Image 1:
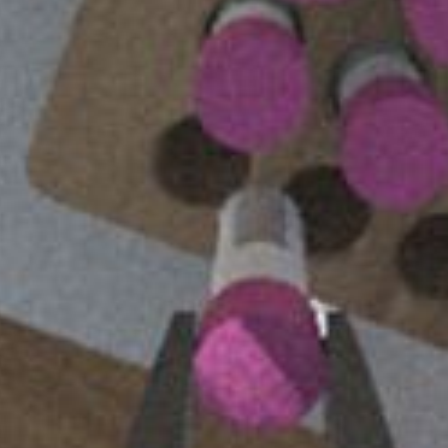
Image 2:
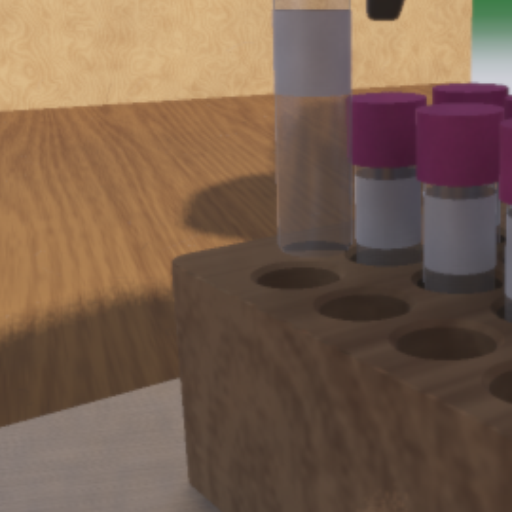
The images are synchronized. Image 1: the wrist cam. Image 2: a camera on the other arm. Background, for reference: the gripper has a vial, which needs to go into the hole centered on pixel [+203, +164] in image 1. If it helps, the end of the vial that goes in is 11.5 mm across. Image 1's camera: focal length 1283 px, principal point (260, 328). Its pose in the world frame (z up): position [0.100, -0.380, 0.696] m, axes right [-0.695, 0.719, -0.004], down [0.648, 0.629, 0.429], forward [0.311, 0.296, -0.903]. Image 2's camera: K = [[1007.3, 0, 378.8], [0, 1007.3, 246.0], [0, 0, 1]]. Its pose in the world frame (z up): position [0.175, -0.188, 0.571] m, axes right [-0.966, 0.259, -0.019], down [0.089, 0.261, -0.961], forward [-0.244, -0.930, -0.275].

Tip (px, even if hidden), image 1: (260, 224)
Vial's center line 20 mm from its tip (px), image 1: (260, 275)
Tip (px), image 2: (315, 248)
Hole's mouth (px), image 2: (298, 274)
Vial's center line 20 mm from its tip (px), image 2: (313, 120)
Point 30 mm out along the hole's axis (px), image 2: (290, 93)
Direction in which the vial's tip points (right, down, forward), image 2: [0.00, 0.97, 0.25]
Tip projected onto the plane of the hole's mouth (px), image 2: (316, 292)
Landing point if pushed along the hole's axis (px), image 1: (260, 206)
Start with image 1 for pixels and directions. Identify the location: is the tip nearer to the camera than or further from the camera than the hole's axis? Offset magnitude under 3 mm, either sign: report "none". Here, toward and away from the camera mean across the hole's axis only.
Further
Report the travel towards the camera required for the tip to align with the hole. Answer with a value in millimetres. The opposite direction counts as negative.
+6
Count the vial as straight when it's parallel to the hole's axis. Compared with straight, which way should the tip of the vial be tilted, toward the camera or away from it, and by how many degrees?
Toward the camera, 2°
